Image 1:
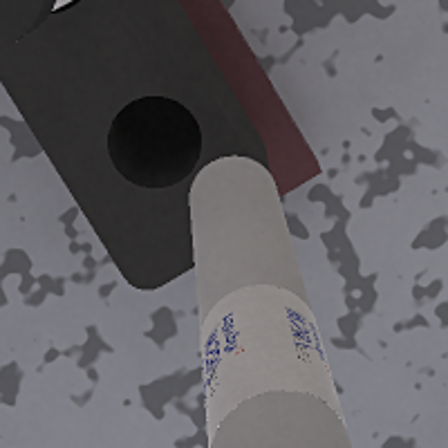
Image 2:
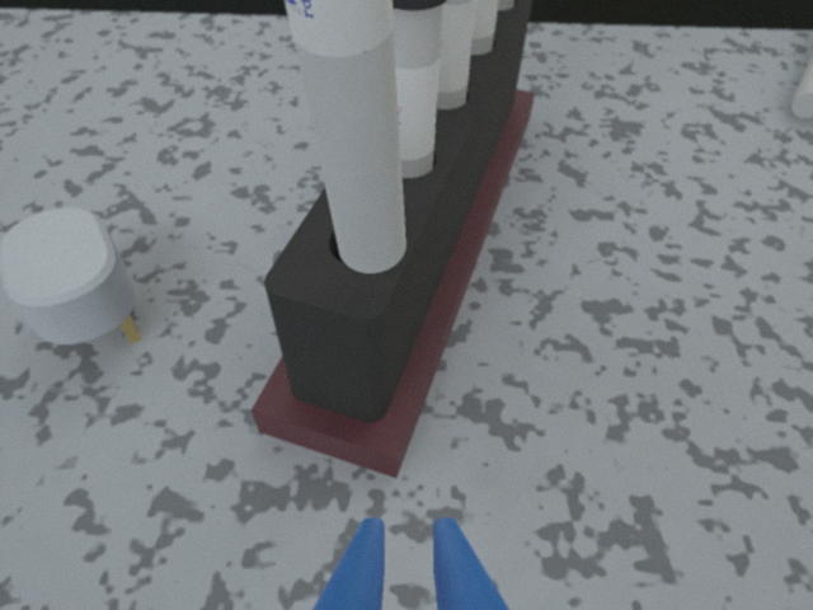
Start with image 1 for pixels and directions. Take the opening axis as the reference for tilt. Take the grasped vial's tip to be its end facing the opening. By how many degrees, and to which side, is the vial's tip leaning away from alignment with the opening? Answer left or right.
3 degrees, left
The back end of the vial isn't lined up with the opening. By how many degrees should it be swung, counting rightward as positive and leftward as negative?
-3°
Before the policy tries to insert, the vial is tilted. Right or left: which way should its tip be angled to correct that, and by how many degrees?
Right, 3 degrees
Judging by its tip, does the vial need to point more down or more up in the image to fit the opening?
down
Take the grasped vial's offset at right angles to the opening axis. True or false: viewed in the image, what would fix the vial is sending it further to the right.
False
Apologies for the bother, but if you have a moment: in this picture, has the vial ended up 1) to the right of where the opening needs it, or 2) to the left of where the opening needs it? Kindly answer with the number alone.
1
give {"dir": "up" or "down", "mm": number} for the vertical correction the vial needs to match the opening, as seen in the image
{"dir": "up", "mm": 7}
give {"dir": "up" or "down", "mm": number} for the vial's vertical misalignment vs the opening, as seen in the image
{"dir": "down", "mm": 7}
